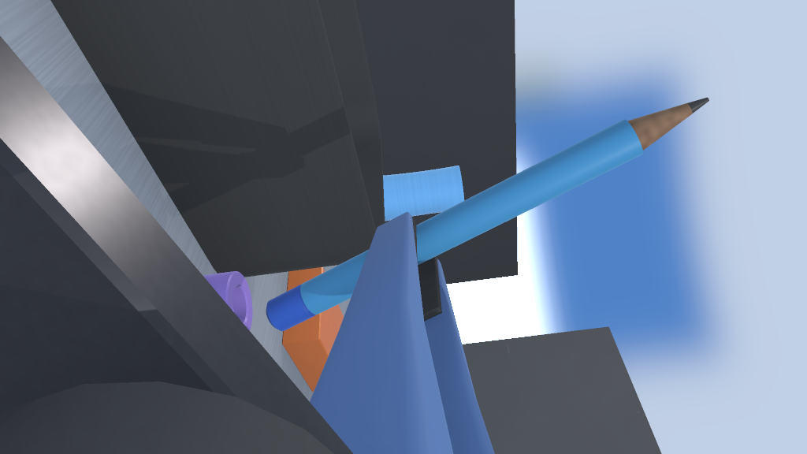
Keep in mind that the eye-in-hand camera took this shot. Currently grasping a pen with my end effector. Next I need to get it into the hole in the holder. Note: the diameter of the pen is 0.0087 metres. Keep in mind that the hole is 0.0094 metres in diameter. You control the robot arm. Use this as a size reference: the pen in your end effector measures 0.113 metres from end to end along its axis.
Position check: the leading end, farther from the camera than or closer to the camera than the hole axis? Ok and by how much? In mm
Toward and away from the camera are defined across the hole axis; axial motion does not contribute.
farther, 6.5 mm
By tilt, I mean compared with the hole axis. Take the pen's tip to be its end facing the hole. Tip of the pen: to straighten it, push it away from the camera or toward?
Toward
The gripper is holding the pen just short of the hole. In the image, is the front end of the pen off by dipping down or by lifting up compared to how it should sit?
down
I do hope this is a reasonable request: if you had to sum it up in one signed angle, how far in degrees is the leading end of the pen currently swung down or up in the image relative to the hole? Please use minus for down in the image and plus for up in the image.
-17.7°
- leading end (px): (274, 316)
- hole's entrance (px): (240, 304)
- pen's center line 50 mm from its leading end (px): (445, 230)
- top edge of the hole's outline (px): (239, 286)
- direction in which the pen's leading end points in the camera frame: [-0.87, 0.45, 0.23]
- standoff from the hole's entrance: 6.0 mm
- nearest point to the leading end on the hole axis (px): (264, 301)
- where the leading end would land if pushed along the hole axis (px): (251, 319)
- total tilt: 21.6 deg
